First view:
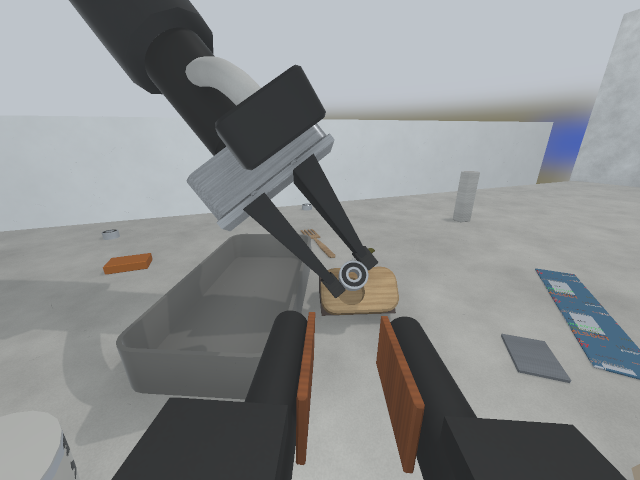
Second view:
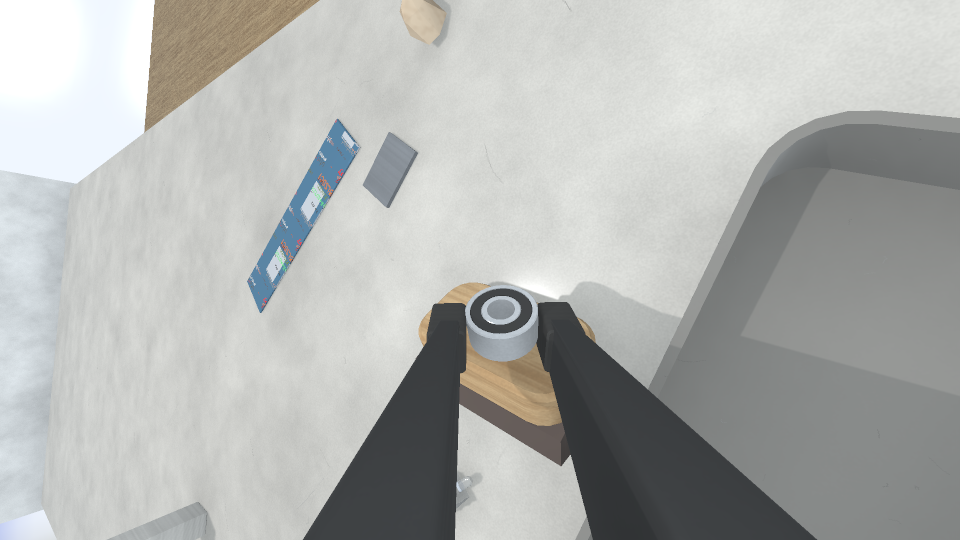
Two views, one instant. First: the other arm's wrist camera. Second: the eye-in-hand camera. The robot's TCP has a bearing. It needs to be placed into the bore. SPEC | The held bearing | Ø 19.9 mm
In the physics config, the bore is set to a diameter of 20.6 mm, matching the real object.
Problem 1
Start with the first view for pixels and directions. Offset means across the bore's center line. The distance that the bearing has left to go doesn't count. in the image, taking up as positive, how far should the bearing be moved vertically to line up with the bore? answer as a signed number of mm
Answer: -8 mm

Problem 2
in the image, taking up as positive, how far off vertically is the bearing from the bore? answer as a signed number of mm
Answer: +8 mm

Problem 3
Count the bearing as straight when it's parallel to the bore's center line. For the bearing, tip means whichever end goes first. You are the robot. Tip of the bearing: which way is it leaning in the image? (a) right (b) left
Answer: a

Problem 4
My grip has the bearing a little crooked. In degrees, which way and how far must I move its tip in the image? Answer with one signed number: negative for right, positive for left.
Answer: 2°
